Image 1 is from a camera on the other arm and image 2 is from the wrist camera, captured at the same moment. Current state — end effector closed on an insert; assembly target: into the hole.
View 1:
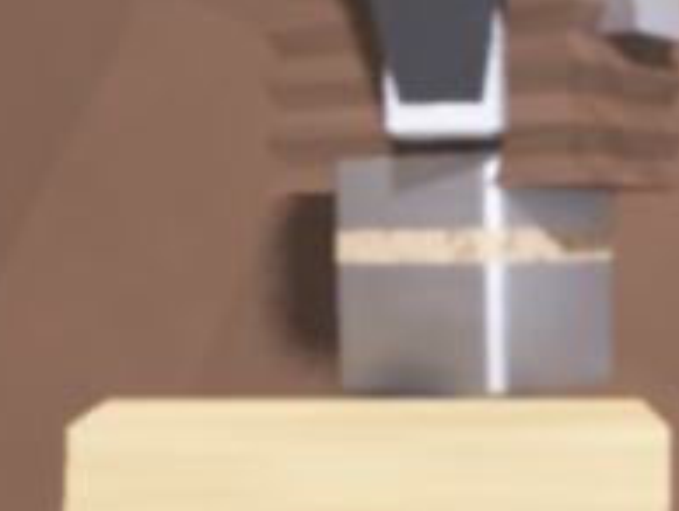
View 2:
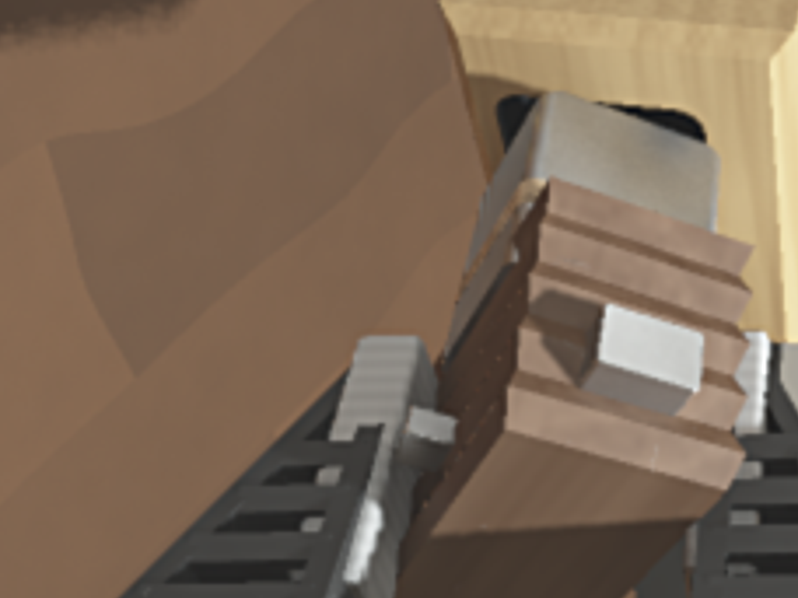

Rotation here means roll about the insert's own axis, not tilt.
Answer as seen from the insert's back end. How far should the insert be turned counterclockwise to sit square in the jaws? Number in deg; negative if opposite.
30
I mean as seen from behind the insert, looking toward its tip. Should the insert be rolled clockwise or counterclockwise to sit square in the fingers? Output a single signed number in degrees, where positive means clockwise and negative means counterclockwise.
-30
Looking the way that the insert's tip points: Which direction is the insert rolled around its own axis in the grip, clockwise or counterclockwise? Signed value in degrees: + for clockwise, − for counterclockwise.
30
